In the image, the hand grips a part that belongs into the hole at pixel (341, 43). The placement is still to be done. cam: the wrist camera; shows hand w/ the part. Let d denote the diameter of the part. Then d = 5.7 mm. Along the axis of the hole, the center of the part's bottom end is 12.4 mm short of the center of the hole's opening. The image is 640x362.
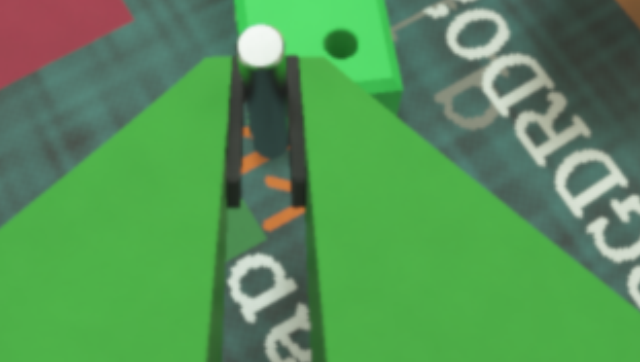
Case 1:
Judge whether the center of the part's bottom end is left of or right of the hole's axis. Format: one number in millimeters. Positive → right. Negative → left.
-10.8
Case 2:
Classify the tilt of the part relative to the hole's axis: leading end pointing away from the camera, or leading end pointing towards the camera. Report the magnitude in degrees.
Away, 8 degrees
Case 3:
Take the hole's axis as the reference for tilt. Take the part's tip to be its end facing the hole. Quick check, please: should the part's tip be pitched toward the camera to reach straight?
Yes
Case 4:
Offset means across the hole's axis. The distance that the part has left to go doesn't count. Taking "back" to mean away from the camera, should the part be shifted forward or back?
back
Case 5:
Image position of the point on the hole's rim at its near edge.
(340, 58)
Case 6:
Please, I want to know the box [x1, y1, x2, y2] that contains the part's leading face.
[252, 124, 289, 159]
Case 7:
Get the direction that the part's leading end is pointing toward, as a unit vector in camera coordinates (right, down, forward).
[0.06, 0.31, 0.95]
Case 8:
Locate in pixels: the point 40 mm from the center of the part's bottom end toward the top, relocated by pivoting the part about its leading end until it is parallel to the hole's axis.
(266, 2)
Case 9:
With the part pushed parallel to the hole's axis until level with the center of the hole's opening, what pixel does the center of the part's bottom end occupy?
(272, 172)
